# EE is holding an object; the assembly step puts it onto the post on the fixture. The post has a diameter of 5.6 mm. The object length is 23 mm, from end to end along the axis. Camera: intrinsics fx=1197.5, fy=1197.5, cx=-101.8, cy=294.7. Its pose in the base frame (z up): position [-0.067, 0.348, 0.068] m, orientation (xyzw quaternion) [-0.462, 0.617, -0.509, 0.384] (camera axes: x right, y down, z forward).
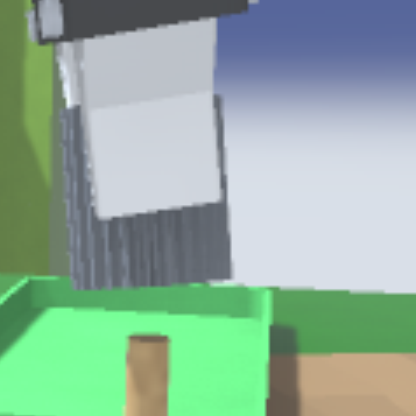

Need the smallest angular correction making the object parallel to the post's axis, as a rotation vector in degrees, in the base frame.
[1, -9, 0]
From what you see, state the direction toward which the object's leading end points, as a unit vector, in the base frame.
[-0.16, -0.02, -0.99]
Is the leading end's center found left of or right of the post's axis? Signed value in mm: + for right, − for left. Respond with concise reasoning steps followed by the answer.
Leading end at (150, 283), post at (148, 337)
Gap along the axis ≈ 7.3 mm
Pushed straight on, it lands at (148, 337)
Its miss has a component of 0.2 px right
Scale that way ≈ 7.71 px/mm
Offset = 0.2 / 7.71 = 0.0 mm
Answer: 0.0
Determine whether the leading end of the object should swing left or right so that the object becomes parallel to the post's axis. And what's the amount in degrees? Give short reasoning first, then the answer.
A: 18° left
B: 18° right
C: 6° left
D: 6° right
Leading end at (150, 283)
10 mm back along its center line: (146, 207)
If it were straight, that would be at (153, 207)
The difference has a component of 7.6 px left
At about 7.83 px/mm, that's 7.6 / 7.83 = 1.0 mm
Its back end leans asin(1.0 / 10) = 6° that way, so its leading end points right
Answer: C
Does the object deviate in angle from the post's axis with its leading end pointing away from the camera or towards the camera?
Towards
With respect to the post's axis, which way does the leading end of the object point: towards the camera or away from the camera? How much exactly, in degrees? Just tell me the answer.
Towards, 8°
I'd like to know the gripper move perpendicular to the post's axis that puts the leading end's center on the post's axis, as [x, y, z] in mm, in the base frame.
[0.0, 0.0, 0.0]
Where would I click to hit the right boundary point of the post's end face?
(170, 338)
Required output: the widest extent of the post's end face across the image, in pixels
43 px
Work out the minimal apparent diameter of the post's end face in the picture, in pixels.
9 px
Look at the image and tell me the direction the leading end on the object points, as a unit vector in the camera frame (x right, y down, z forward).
[0.07, 1.00, 0.04]
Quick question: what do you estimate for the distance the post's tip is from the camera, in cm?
16.2 cm
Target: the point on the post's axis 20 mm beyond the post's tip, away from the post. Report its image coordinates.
(154, 187)
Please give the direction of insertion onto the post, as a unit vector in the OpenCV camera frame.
[0.00, 0.98, 0.19]
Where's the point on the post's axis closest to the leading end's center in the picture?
(150, 283)
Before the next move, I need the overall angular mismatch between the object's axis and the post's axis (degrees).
9°
